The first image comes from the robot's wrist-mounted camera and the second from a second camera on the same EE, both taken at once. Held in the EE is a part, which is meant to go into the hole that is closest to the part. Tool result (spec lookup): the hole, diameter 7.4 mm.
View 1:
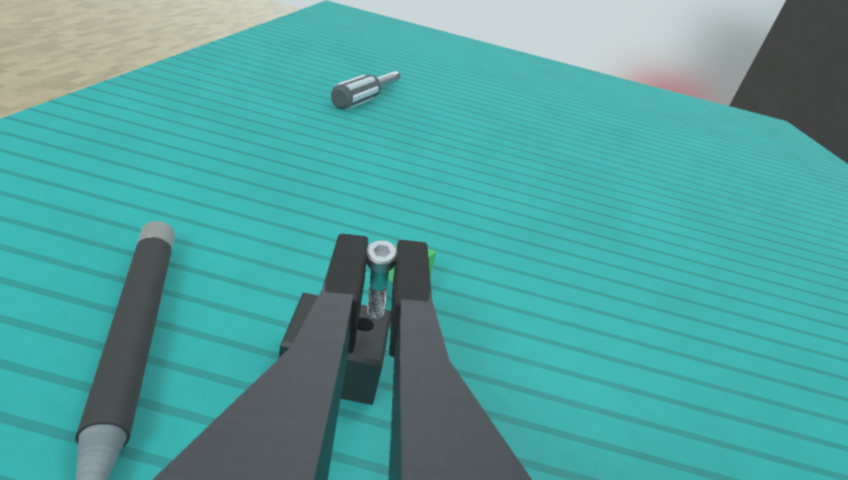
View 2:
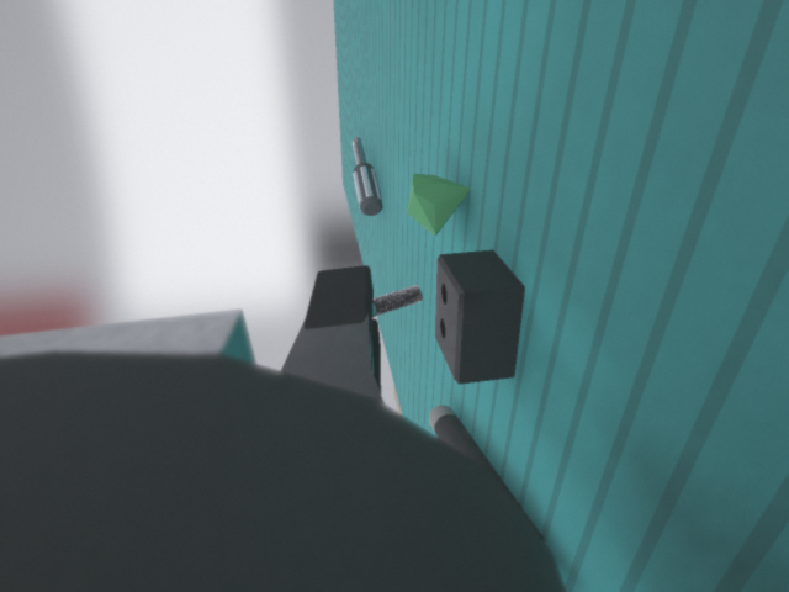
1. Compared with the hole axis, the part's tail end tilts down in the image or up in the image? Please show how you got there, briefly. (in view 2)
Leading end at (418, 293)
10 mm back along its center line: (391, 301)
If it were straight, that would be at (388, 296)
The difference has a component of 5.9 px down in the image
At about 3.07 px/mm, that's 5.9 / 3.07 = 1.9 mm
Its tail end leans asin(1.9 / 10) = 11° that way, so its leading end points up in the image
=> down
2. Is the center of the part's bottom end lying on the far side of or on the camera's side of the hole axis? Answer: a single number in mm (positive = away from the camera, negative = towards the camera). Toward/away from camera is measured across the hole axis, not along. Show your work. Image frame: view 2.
View 2: leading end at (418, 293), hole at (444, 294)
View 1: leading end at (375, 312), hole at (363, 324)
Let g be the gap along the axis, d the offset away from view 2's camera, and s the offset downward in view 2
s ≈ -1.1 mm
In view 2 it looks 8.4 mm out along the axis: 0.97 g + 0.24 d = 8.4
In view 1 it looks 3.1 mm across the axis (right is positive): -0.47 d - 0.88 s = 3.1
Solving: g = 9.8 mm, d = -4.5 mm
=> -4.5
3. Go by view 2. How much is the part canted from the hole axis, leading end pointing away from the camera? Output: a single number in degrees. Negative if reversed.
13
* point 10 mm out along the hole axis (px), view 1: (368, 303)
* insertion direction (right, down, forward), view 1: [-0.21, 0.83, 0.52]
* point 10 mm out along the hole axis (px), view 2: (415, 296)
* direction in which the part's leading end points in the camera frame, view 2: [0.89, -0.27, 0.36]
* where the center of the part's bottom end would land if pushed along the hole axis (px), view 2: (447, 290)
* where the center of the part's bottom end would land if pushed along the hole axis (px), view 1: (371, 332)
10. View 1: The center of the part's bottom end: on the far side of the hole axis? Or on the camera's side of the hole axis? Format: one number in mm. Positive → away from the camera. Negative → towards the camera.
-3.7
